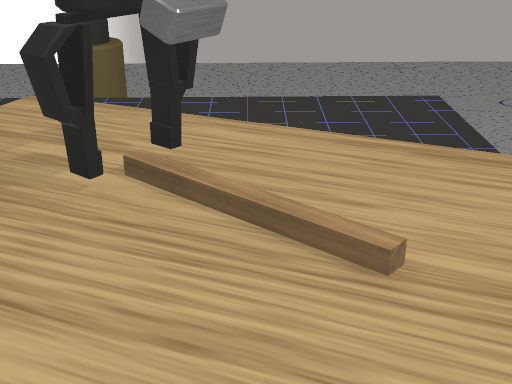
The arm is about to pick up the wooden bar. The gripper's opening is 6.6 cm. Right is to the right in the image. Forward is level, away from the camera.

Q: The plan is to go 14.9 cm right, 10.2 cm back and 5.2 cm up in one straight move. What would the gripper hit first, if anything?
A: Nothing
